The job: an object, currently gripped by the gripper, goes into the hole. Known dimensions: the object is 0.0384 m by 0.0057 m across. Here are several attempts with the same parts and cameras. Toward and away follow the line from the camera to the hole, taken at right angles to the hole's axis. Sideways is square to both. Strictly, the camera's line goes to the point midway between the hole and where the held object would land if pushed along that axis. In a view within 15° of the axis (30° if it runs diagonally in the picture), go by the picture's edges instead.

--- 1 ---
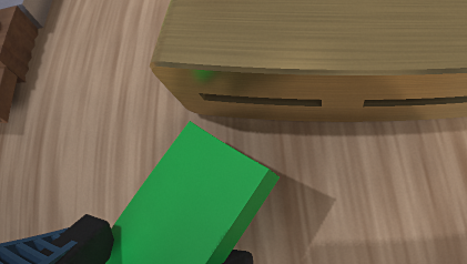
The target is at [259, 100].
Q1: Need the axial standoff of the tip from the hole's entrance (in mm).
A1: 15.8 mm

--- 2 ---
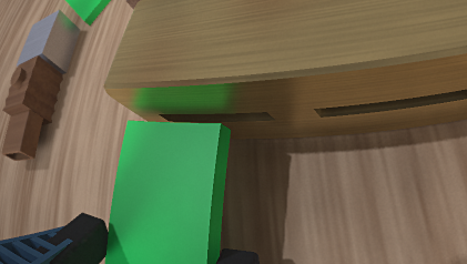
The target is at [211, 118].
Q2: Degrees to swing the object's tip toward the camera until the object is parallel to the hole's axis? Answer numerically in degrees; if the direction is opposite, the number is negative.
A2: -2
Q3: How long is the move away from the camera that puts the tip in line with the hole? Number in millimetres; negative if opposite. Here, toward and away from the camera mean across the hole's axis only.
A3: -9.3
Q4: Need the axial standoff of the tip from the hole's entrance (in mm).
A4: 2.3 mm

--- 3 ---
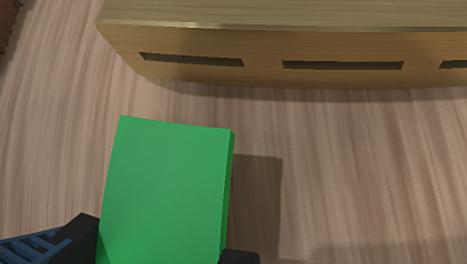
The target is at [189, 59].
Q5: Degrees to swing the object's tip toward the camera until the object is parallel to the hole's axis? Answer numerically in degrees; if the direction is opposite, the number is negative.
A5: 0
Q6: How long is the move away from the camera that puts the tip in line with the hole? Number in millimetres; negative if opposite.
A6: 0.0
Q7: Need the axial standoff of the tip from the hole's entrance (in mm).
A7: 23.3 mm

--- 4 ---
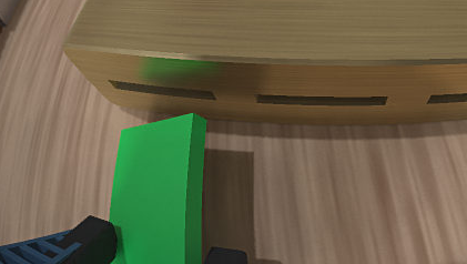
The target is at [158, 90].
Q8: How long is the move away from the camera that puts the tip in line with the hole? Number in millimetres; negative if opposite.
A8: -5.6
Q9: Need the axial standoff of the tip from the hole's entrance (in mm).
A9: 9.4 mm

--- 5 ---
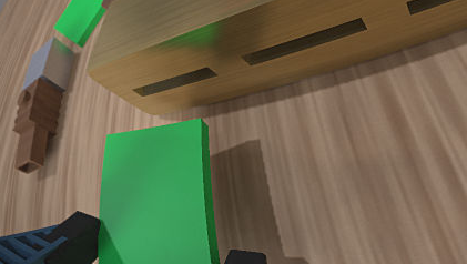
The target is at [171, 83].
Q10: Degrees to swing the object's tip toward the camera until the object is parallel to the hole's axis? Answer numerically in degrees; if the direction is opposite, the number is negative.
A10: +8
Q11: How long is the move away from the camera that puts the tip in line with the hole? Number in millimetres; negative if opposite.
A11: -3.2
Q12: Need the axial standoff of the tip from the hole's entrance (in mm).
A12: 17.8 mm

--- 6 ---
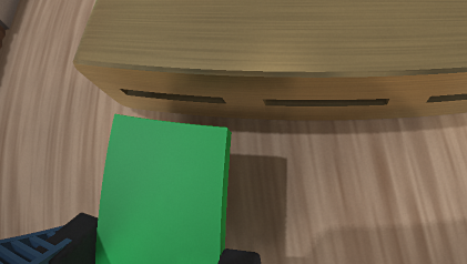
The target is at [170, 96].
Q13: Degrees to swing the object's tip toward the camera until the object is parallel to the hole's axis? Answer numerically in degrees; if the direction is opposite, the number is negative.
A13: -1
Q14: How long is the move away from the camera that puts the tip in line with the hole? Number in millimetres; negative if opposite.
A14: +5.7
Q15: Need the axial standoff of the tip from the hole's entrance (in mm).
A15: 10.4 mm

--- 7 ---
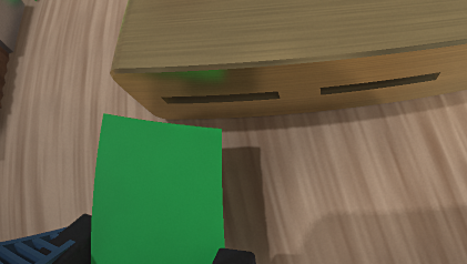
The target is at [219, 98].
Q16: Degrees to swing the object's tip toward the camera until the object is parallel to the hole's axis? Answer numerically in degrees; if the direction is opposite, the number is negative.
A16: +1
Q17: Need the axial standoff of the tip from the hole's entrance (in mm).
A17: 8.7 mm

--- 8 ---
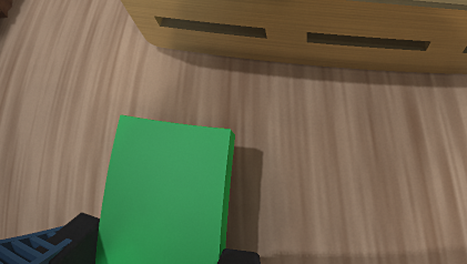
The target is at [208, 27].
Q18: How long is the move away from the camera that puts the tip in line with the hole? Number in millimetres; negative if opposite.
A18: -10.8
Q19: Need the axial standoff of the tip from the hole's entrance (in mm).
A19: 31.3 mm
